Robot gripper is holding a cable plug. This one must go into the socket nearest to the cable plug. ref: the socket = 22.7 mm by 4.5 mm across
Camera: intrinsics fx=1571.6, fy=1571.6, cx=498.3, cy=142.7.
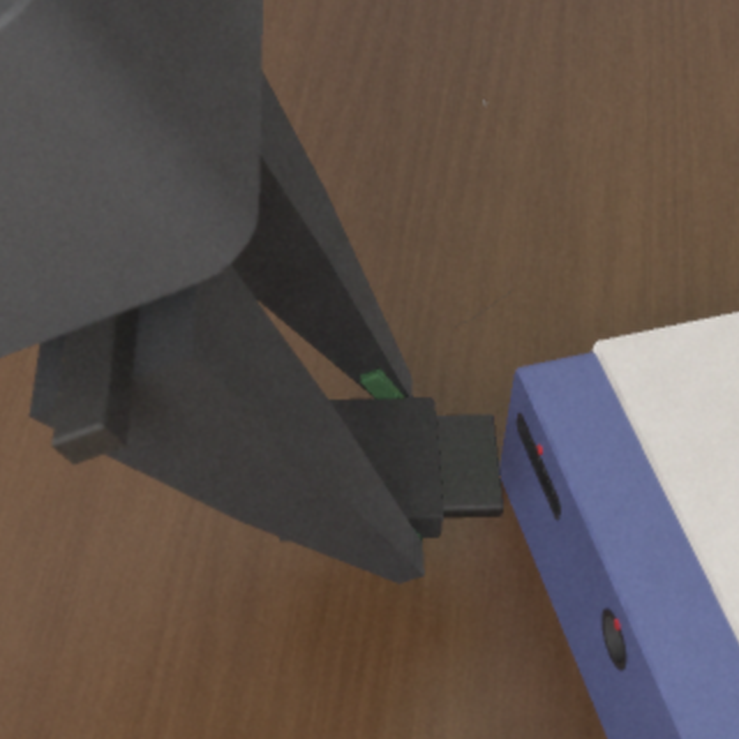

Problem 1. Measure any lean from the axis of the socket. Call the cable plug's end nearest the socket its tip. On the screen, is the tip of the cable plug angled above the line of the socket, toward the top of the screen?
No

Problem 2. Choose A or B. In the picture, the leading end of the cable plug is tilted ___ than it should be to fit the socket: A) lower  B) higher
A

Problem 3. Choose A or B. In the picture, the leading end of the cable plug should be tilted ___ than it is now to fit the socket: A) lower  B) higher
B

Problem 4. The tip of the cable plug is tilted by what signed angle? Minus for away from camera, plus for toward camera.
+8.2°

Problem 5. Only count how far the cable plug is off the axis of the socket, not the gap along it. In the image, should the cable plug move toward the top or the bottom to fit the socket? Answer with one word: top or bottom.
bottom

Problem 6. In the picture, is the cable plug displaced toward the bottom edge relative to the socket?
No

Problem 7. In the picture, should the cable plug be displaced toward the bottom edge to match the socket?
Yes
